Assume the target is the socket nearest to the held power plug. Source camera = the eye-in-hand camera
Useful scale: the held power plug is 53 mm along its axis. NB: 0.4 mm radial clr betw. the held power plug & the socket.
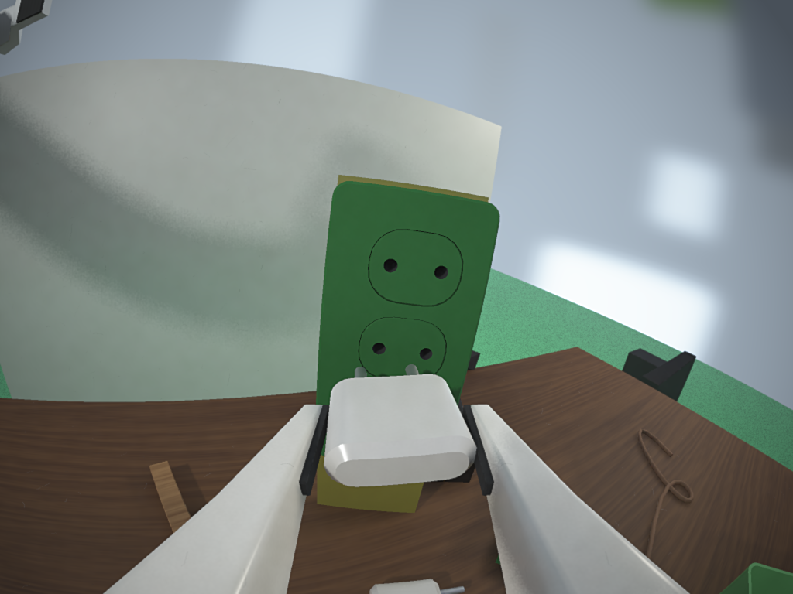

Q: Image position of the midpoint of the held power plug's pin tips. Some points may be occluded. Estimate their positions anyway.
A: [385, 370]

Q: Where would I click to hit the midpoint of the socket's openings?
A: [402, 351]

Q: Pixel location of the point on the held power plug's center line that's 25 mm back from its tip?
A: [392, 408]

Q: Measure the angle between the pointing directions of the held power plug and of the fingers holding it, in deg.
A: 6.3

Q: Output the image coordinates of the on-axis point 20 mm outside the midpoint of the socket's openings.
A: [405, 376]

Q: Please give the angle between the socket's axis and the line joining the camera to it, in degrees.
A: 26.4

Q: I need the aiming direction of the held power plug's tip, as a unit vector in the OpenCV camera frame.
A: [-0.11, -0.29, 0.95]

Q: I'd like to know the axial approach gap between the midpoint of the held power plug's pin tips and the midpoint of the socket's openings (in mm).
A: 10

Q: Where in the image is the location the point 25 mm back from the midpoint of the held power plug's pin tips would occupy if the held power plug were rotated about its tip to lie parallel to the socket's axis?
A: [385, 408]

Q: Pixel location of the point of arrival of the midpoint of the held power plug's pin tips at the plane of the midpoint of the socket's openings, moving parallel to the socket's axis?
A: [385, 357]

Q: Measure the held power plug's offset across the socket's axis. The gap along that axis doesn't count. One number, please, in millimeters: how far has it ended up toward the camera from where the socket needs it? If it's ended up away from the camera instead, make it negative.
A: -2 mm

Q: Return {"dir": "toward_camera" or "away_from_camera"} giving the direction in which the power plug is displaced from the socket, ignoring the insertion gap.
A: {"dir": "away_from_camera"}

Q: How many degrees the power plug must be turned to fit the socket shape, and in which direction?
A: 8.1° clockwise

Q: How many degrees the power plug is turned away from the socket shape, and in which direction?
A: 8.1° counterclockwise

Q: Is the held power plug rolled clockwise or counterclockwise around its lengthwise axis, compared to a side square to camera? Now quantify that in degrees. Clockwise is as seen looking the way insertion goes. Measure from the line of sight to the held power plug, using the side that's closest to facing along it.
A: 7.6° clockwise

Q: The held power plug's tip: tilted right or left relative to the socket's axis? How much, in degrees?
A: 4.6° left

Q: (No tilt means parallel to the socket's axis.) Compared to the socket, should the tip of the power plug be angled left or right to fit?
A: Right.
